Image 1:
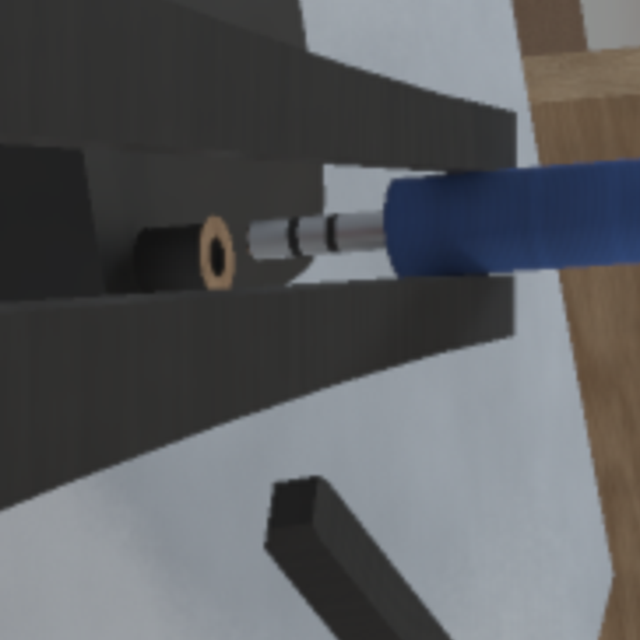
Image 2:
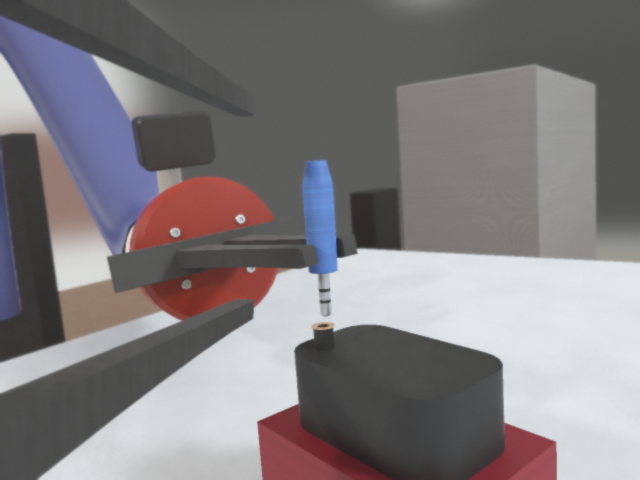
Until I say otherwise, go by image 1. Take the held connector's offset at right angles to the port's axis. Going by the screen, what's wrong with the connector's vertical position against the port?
It's high

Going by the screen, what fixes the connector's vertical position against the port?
Bring it lower
